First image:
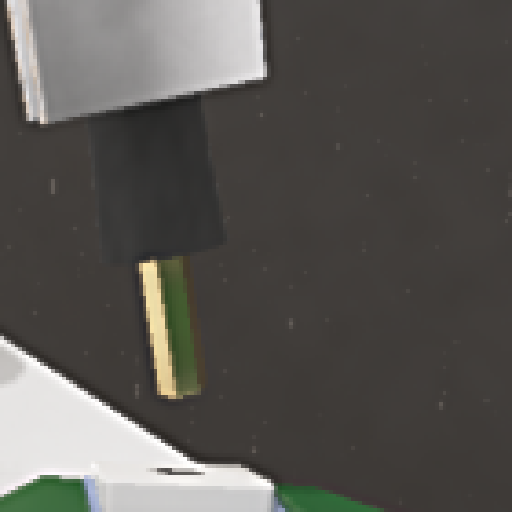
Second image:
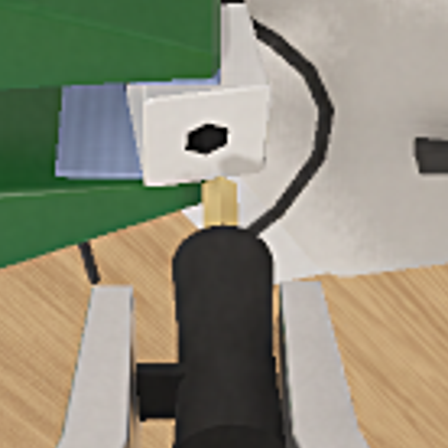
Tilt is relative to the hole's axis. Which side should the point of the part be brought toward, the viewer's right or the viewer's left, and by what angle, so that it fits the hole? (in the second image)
The viewer's left, 7°
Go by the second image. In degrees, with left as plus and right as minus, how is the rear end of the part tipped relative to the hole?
+7°
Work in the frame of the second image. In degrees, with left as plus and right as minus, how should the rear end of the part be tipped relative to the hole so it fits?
-7°
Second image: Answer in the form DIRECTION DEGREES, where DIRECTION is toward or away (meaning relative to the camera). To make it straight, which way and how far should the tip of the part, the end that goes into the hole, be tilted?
toward 15
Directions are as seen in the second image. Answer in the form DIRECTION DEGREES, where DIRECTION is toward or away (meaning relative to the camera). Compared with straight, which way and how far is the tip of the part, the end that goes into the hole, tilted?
away 15
